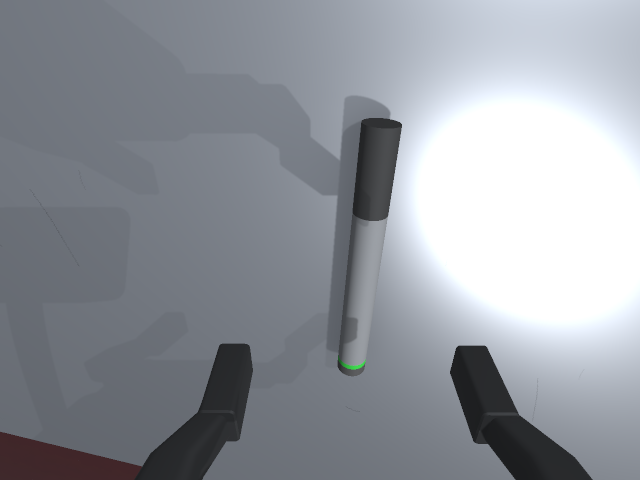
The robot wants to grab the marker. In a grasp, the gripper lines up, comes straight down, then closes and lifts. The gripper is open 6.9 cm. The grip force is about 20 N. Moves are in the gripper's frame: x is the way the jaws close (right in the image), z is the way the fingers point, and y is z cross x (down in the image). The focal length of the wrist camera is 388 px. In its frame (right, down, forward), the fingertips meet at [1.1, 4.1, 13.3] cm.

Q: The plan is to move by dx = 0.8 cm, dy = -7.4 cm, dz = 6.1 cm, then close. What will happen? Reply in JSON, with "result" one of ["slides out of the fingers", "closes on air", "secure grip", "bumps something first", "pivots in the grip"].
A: {"result": "closes on air"}

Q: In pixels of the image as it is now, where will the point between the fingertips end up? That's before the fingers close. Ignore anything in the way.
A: [371, 96]

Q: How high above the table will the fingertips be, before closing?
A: 1.0 cm
